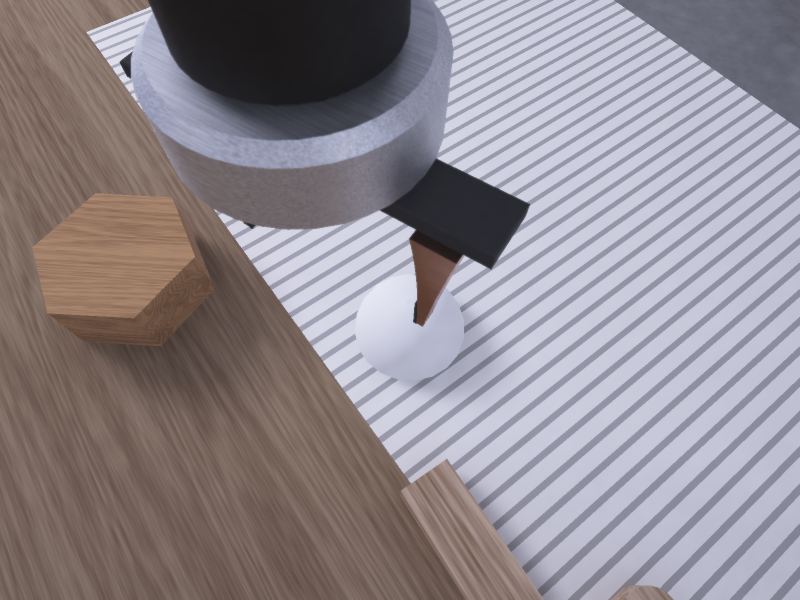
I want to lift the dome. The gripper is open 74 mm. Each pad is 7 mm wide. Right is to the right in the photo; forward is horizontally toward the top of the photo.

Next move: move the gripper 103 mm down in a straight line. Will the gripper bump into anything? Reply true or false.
true
